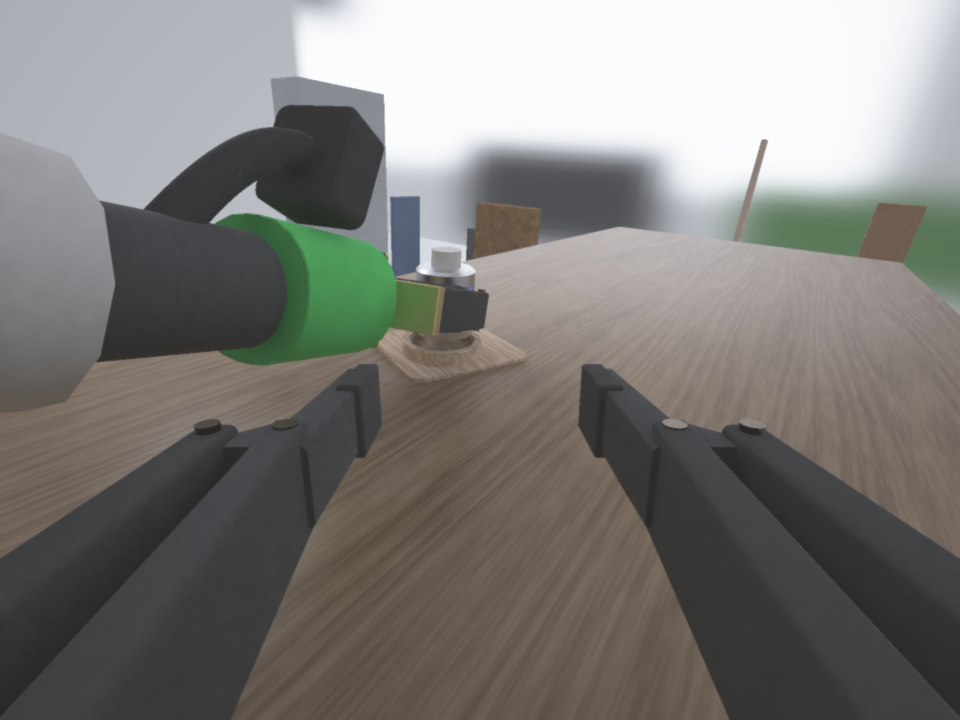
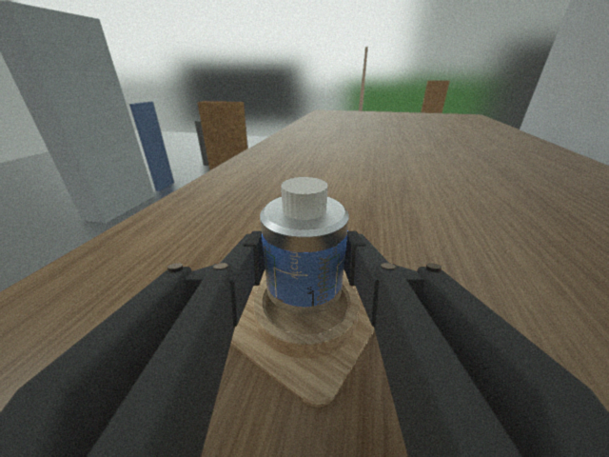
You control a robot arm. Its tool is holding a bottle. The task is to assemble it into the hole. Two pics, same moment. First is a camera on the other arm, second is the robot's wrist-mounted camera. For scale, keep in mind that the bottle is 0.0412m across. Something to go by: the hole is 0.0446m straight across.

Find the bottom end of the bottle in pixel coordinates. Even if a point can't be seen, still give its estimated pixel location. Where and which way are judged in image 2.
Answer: (304, 288)

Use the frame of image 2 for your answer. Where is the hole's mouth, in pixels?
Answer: (306, 297)

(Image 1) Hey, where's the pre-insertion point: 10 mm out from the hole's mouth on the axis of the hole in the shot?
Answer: (442, 325)

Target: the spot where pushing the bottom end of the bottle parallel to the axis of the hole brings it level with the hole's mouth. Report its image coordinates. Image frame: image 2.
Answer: (304, 291)

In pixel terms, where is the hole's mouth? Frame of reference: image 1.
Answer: (442, 338)

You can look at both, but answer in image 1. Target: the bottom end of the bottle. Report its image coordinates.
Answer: (444, 332)

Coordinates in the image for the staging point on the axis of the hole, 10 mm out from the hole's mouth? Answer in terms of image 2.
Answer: (306, 284)

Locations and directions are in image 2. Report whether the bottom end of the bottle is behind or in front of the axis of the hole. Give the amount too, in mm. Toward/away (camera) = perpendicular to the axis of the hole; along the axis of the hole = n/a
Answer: Behind, 5 mm

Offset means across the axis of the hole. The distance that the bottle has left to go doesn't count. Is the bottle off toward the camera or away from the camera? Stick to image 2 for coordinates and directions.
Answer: away from the camera

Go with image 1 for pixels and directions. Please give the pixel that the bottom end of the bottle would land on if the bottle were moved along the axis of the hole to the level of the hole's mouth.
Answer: (444, 335)

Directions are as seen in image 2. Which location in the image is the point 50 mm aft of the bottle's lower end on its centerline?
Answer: (304, 206)
